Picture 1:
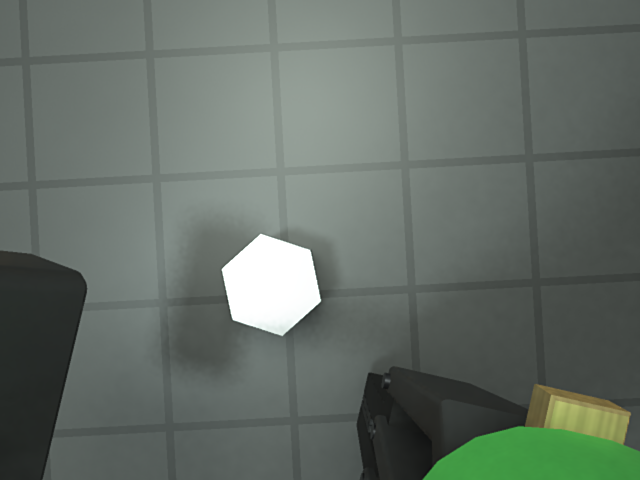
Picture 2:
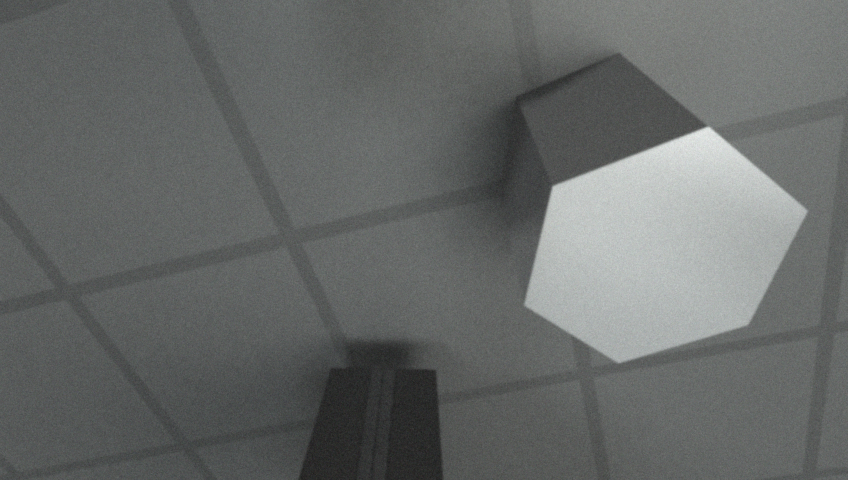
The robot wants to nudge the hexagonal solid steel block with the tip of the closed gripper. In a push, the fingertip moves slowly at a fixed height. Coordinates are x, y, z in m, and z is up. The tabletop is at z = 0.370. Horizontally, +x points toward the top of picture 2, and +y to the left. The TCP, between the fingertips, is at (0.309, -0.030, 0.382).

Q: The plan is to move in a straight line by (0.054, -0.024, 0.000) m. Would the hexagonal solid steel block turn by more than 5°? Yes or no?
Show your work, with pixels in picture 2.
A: The push goes from (385, 404) to (514, 180).
In picture 2, it goes mostly up.
The center of mass is at (618, 197). Projected to the push's height, it's at (608, 180).
The push's line passes left of the center of mass.
Pushing up, left of the center of mass, turns it clockwise.
Answer: Yes

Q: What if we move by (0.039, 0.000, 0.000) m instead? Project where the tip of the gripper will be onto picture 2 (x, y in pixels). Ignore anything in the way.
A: (377, 255)
